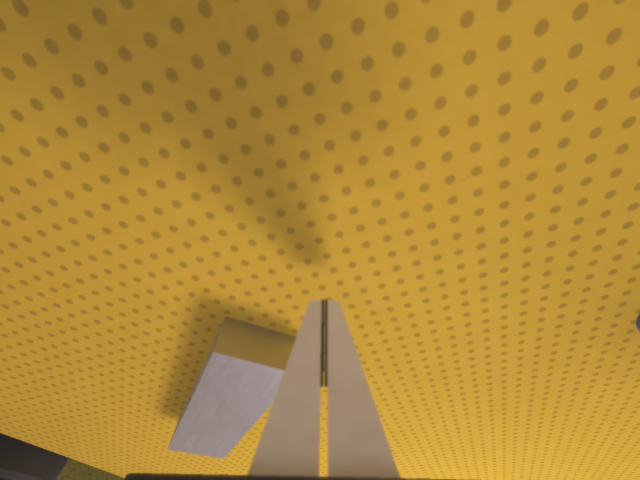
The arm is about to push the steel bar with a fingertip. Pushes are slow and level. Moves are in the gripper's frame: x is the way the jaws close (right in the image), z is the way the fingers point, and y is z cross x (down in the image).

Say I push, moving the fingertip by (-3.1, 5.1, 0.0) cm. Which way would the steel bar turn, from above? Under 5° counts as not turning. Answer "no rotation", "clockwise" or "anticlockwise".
no rotation

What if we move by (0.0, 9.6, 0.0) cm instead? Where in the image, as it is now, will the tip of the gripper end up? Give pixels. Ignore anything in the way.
(323, 409)

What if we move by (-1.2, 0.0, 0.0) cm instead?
(293, 304)

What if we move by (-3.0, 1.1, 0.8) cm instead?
(257, 305)
